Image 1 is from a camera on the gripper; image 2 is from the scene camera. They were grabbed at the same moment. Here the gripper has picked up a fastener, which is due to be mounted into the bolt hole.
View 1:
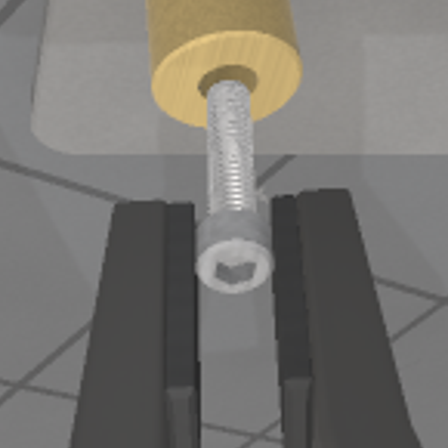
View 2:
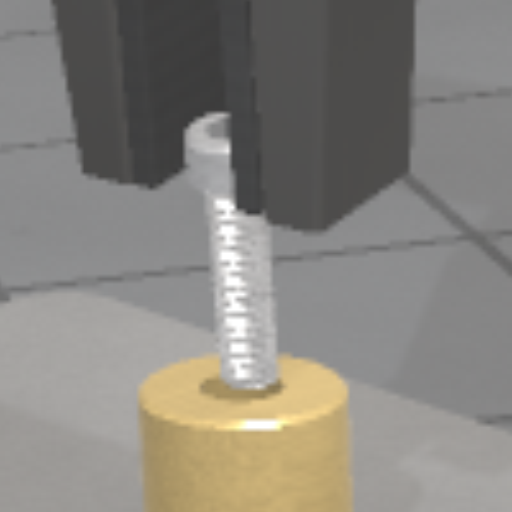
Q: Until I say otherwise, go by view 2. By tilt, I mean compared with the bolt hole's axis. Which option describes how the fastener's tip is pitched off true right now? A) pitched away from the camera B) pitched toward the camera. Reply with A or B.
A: A
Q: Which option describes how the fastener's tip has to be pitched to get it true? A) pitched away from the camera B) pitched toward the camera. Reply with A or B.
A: B
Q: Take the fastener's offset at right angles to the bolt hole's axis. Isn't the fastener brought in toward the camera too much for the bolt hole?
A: No
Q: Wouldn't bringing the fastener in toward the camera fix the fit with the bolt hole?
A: Yes
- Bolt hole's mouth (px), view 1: [228, 84]
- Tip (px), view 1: [228, 94]
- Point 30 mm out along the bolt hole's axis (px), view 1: [271, 423]
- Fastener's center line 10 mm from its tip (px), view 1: [231, 181]
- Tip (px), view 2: [250, 376]
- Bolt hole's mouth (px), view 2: [241, 386]
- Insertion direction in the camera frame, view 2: [0.10, 0.97, 0.23]
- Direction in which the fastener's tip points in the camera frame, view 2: [0.15, 0.92, 0.37]
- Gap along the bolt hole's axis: 0.4 mm
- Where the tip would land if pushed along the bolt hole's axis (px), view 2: [250, 382]
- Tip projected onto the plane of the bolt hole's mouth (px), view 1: [227, 90]
